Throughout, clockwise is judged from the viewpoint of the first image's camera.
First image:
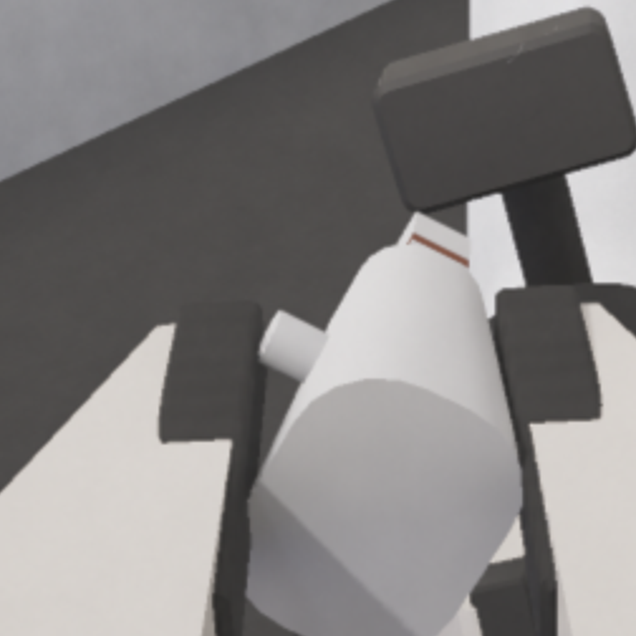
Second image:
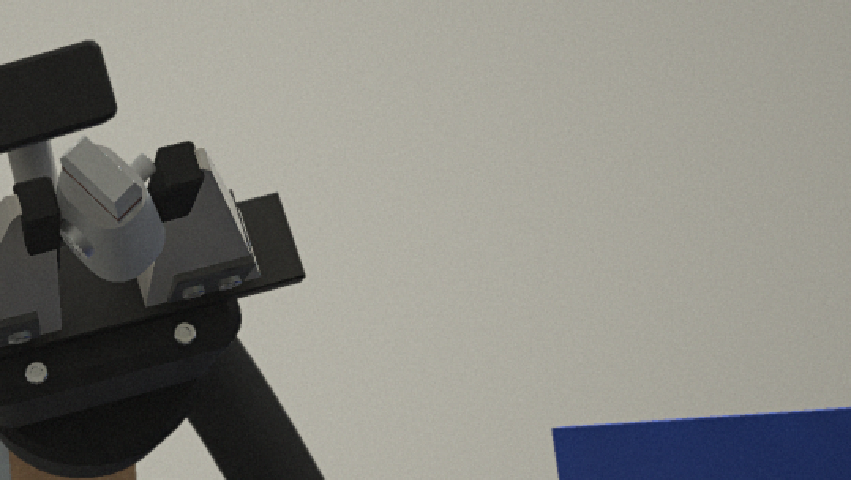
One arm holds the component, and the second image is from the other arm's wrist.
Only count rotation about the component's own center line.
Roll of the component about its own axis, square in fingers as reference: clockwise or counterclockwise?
clockwise
